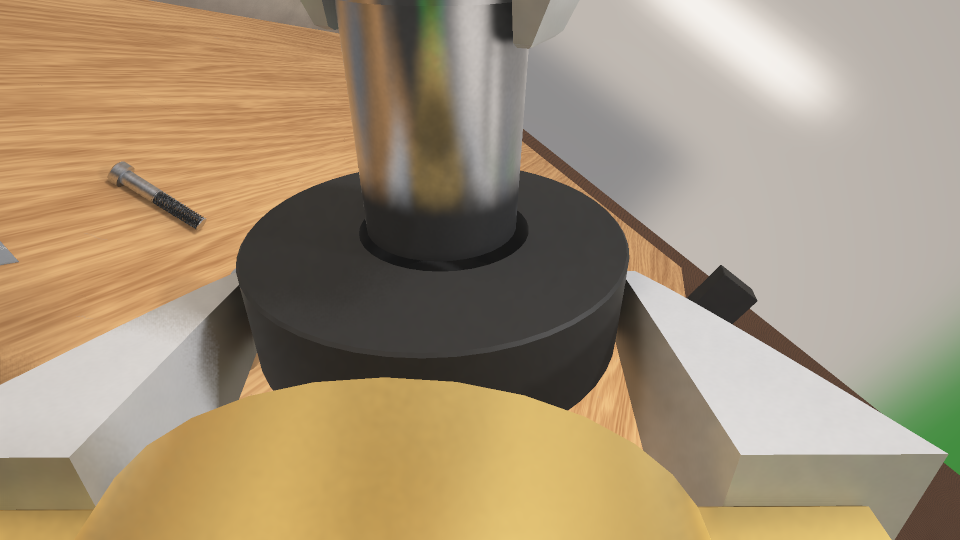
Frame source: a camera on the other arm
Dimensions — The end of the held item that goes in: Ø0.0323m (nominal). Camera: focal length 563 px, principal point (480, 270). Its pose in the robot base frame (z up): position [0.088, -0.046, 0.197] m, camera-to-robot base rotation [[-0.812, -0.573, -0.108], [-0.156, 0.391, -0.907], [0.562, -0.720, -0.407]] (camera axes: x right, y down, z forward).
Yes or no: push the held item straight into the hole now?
Yes. It's lined up and straight, so slide it straight in.
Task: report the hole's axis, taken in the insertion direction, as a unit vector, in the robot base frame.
[-0.54, -0.15, -0.83]
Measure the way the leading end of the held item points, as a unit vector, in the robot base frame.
[-0.54, -0.15, -0.83]
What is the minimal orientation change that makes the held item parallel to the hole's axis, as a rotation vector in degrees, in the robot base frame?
[0, 0, 0]
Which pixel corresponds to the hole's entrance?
(444, 226)
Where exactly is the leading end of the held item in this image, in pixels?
(442, 223)
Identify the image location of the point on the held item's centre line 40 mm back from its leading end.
(435, 25)
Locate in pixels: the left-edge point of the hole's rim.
(359, 229)
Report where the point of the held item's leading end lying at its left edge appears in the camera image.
(367, 225)
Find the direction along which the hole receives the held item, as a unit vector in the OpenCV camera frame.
[-0.01, 0.85, 0.53]
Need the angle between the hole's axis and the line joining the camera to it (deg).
62°
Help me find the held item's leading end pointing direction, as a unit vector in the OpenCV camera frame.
[-0.01, 0.85, 0.53]
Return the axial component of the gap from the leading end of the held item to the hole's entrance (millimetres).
1 mm
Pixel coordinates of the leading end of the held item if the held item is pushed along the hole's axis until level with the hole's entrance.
(442, 226)
